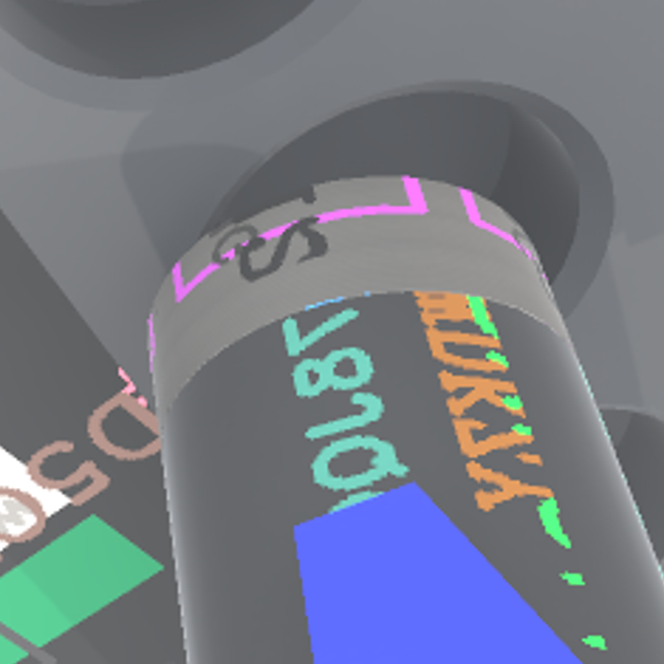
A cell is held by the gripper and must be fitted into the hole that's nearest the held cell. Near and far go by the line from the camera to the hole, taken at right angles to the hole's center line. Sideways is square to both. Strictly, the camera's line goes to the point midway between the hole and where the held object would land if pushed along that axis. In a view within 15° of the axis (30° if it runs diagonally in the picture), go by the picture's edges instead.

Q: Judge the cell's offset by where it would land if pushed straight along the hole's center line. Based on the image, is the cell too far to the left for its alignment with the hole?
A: Yes
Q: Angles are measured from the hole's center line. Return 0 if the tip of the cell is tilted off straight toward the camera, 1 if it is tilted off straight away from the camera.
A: 0
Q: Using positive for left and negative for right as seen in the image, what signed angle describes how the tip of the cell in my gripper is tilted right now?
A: -10°
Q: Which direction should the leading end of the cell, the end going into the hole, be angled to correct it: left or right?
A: left
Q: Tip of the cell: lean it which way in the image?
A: Left
